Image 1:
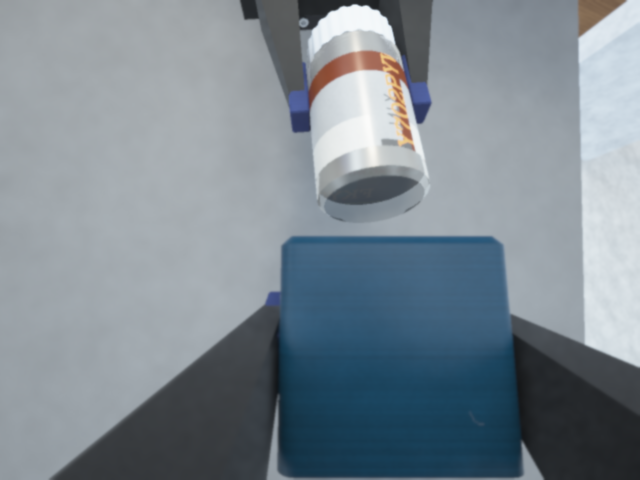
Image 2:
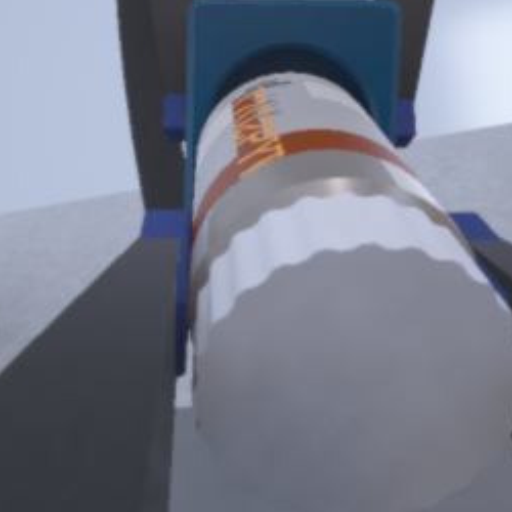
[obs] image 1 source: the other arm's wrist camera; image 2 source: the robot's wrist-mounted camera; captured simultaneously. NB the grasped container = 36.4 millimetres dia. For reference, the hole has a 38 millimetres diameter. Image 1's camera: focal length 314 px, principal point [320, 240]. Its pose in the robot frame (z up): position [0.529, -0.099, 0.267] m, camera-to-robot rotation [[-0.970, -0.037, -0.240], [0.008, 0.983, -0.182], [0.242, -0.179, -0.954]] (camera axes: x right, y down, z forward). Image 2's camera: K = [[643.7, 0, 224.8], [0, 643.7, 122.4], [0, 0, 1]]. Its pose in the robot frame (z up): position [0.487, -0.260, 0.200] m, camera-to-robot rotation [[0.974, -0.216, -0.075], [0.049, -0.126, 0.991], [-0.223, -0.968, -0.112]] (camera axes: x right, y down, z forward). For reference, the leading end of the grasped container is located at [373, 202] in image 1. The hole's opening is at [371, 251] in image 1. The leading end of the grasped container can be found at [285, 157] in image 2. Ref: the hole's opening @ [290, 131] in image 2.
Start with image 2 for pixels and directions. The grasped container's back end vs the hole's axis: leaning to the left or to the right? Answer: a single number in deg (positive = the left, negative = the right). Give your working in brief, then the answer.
Leading end at [285, 157]
50 mm back along its center line: [328, 291]
If it were straight, that would be at [300, 215]
The difference has a component of 29.2 px to the right
At about 7.79 px/mm, that's 29.2 / 7.79 = 3.7 mm
Its back end leans asin(3.7 / 50) = 4° that way, so its leading end points to the left
So: -4
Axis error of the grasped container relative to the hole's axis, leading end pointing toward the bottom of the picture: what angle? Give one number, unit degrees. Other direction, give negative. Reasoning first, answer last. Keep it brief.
Leading end at [285, 157]
50 mm back along its center line: [328, 291]
If it were straight, that would be at [300, 215]
The difference has a component of 78.6 px toward the bottom of the picture
At about 7.56 px/mm, that's 78.6 / 7.56 = 10.4 mm
Its back end leans asin(10.4 / 50) = 12° that way, so its leading end points toward the top of the picture
So: -12
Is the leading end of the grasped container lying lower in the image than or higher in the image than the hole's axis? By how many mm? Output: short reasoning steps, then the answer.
Leading end at [285, 157], hole at [290, 131]
Gap along the axis ≈ 16.4 mm
Pushed straight in, it lands at [283, 146]
Its miss has a component of 15.4 px toward the bottom of the picture
Scale that way ≈ 4.32 px/mm
Offset = 15.4 / 4.32 = 3.6 mm
So: Lower, 3.6 mm
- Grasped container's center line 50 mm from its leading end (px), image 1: [355, 86]
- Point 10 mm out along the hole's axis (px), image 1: [370, 219]
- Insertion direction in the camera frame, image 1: [0.00, 0.99, -0.15]
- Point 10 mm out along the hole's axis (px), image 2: [292, 136]
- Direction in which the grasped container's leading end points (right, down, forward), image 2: [-0.02, -0.30, 0.95]
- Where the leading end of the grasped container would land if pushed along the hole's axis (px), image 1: [374, 252]
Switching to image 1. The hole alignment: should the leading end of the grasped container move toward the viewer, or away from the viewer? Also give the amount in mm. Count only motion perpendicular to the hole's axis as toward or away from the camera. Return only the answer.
Toward, 3.8 mm
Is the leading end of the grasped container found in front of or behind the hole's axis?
Behind
